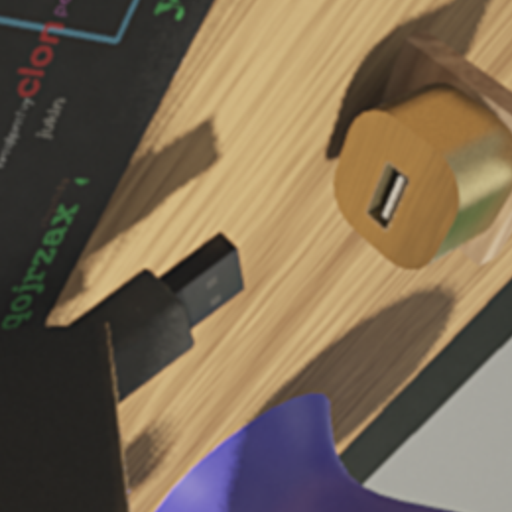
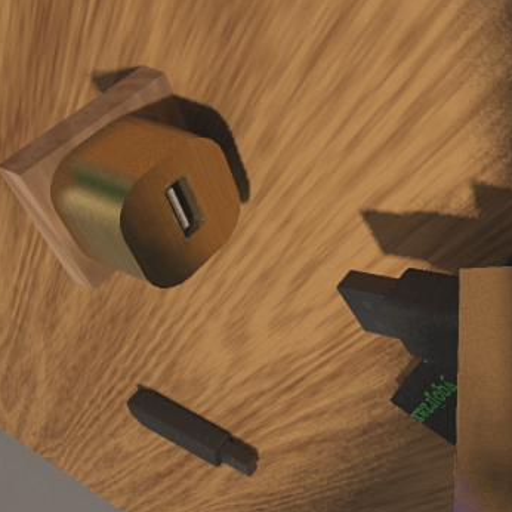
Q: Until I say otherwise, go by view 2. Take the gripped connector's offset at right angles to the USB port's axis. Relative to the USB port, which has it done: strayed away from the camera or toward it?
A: away
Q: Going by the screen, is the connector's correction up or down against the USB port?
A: The correction is up on the screen.
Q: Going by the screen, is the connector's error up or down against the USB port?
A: The error is down on the screen.
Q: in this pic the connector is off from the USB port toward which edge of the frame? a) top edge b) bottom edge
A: b
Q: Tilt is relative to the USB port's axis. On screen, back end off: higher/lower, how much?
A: Higher, 8°
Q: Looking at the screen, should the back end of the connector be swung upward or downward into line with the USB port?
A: downward
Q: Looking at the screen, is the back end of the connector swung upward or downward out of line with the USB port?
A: upward
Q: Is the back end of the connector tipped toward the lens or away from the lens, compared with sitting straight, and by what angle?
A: Toward the lens, 15°
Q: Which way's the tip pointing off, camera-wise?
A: Away from the camera.
